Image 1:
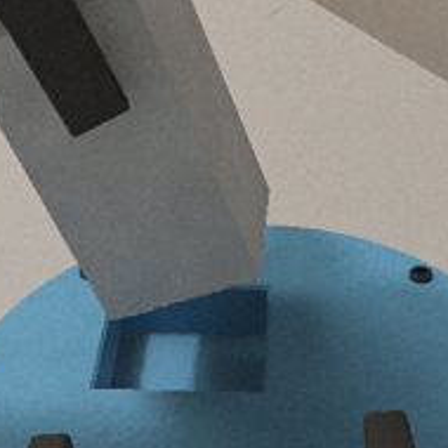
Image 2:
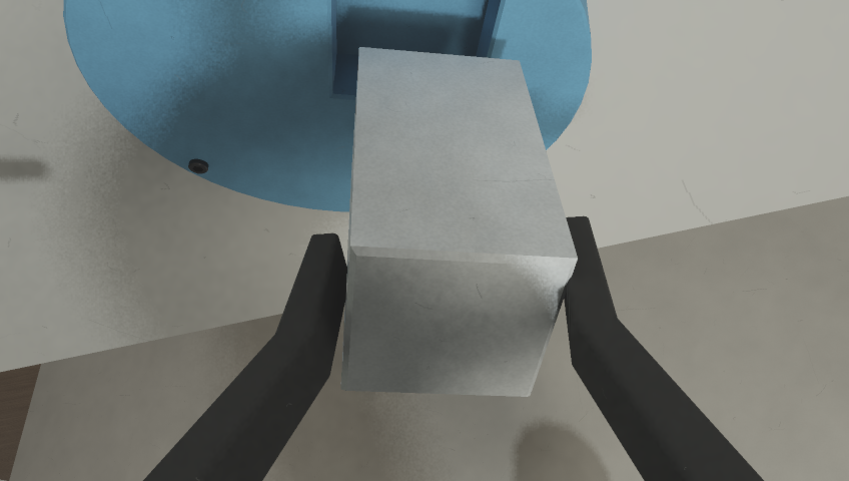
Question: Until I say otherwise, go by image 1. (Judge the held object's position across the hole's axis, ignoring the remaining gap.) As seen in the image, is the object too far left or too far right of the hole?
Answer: Too far right

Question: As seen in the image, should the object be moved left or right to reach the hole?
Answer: Left

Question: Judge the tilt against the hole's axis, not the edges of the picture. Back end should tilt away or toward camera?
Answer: toward

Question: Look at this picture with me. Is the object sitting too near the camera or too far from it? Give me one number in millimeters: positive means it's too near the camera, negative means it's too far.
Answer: -6.0 mm

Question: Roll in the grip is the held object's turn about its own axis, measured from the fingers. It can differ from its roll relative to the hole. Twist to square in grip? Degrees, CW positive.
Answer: -15°

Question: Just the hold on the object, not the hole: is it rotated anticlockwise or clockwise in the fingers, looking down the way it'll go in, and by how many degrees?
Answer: Clockwise, 15°

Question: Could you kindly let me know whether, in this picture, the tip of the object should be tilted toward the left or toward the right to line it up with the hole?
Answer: The tip should be tilted toward the left.

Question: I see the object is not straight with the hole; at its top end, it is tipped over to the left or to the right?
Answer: It is tipped to the left.
